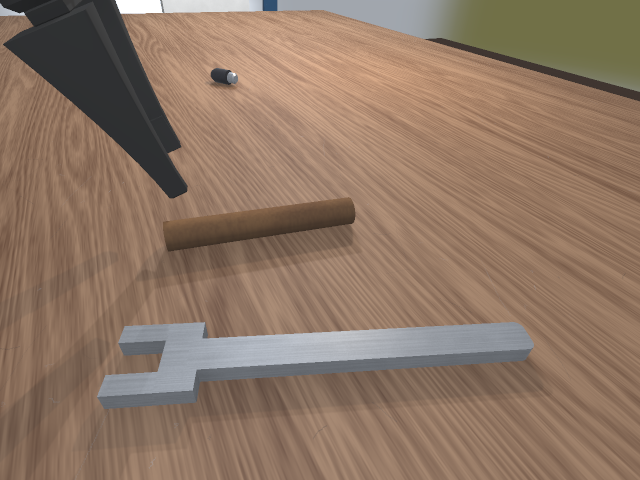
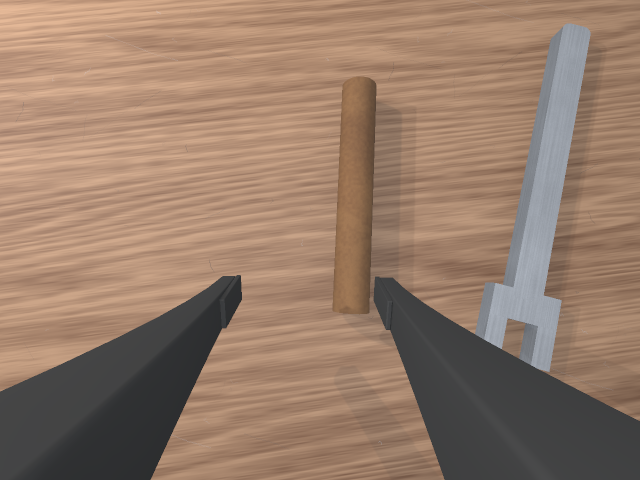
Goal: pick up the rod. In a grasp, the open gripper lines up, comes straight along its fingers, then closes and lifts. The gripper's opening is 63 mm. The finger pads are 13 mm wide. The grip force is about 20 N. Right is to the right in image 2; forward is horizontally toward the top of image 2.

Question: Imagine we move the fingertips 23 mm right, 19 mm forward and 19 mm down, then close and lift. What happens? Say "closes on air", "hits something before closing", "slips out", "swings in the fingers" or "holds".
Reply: closes on air
